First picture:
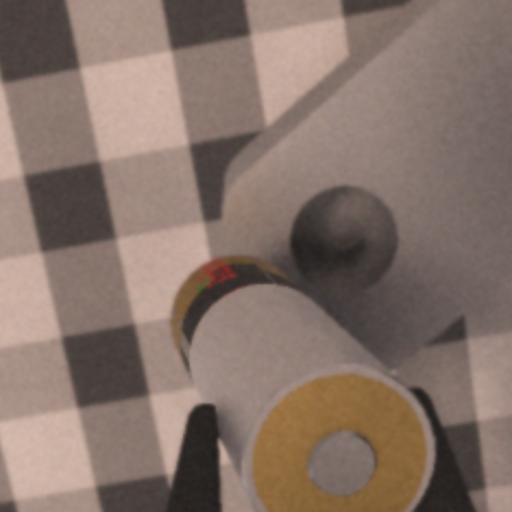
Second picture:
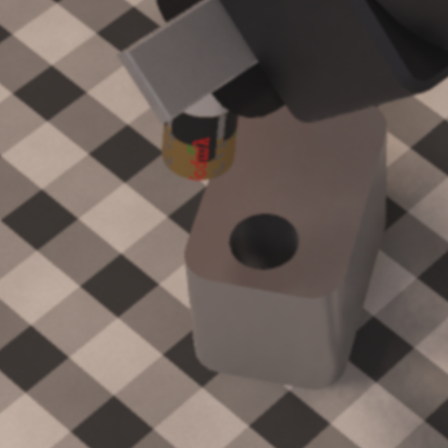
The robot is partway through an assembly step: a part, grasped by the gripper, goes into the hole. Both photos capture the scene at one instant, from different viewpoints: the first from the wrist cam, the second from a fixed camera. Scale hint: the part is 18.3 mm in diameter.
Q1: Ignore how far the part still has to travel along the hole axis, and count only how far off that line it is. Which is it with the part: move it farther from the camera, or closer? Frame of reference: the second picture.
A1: Move it farther from the camera, 12 mm.
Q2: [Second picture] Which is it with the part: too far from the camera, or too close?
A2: Too close to the camera, 12 mm.
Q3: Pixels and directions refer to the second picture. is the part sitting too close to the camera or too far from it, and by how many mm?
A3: too close to the camera, 12 mm
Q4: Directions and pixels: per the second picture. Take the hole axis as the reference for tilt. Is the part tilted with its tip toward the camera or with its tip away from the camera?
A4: It's tilted 5° with its tip toward the camera.
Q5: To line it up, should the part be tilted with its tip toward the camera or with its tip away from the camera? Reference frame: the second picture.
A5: Tilt it 5° with its tip away from the camera.
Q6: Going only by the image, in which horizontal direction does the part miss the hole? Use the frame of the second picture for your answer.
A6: Leftward
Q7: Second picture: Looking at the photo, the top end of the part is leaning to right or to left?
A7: right
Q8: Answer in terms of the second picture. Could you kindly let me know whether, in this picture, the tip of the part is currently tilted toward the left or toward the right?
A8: The tip is tilted toward the left.
